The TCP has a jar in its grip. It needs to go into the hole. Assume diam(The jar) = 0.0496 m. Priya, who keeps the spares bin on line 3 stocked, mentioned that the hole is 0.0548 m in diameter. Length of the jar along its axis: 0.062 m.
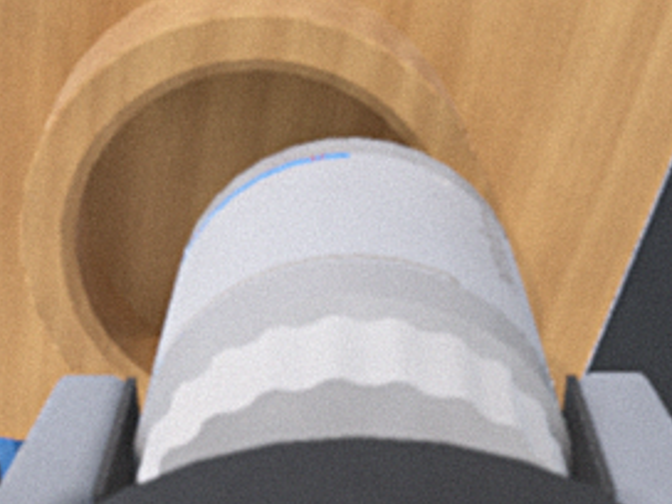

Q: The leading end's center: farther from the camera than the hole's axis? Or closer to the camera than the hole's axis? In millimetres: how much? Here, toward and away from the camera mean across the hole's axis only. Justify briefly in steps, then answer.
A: Leading end at [347, 301], hole at [259, 262]
Gap along the axis ≈ 5.9 mm
Pushed straight in, it lands at [344, 283]
Its miss has a component of 29.6 px farther from the camera
Scale that way ≈ 6.08 px/mm
Offset = 29.6 / 6.08 = 4.9 mm
Final answer: Farther, 4.9 mm
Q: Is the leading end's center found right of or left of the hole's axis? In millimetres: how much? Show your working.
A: Leading end at [347, 301], hole at [259, 262]
Gap along the axis ≈ 5.9 mm
Pushed straight in, it lands at [344, 283]
Its miss has a component of 83.0 px right
Scale that way ≈ 6.62 px/mm
Offset = 83.0 / 6.62 = 12.5 mm
Final answer: Right, 12.5 mm
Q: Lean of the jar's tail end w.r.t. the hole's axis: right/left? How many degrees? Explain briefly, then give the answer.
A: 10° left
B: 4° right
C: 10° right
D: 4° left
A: Leading end at [347, 301]
30 mm back along its center line: [349, 409]
If it were straight, that would be at [365, 412]
The difference has a component of 16.1 px left
At about 7.92 px/mm, that's 16.1 / 7.92 = 2.0 mm
Its tail end leans asin(2.0 / 30) = 4° that way, so its leading end points right
Final answer: D
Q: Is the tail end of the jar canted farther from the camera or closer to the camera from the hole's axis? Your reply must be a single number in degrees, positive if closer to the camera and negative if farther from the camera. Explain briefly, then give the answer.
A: Leading end at [347, 301]
30 mm back along its center line: [349, 409]
If it were straight, that would be at [365, 412]
The difference has a component of 4.7 px closer to the camera
At about 6.63 px/mm, that's 4.7 / 6.63 = 0.7 mm
Its tail end leans asin(0.7 / 30) = 1° that way, so its leading end points farther from the camera
Final answer: 1
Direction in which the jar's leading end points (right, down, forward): [0.02, -0.60, 0.80]
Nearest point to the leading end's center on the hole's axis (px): [259, 280]
